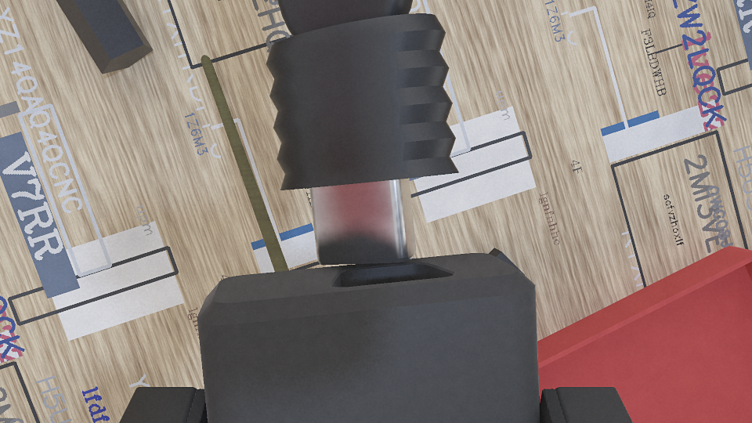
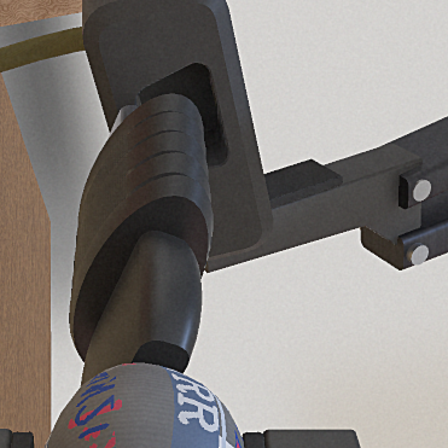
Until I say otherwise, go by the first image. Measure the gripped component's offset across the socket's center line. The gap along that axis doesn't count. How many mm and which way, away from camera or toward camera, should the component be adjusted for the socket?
7 mm toward the camera.

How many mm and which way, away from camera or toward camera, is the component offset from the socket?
7 mm away from the camera.

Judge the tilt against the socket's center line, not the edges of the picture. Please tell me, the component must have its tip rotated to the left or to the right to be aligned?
To the left.

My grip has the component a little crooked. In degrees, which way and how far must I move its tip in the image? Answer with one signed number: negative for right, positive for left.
2°

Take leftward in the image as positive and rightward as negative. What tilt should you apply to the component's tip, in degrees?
2°

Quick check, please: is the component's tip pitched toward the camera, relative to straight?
Yes

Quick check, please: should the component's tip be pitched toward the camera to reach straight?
No

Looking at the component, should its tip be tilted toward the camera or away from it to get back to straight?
away

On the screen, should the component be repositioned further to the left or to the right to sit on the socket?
It should be repositioned further to the right.

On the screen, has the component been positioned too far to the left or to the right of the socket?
It has been positioned too far to the left.

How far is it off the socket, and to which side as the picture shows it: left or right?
2 mm to the left
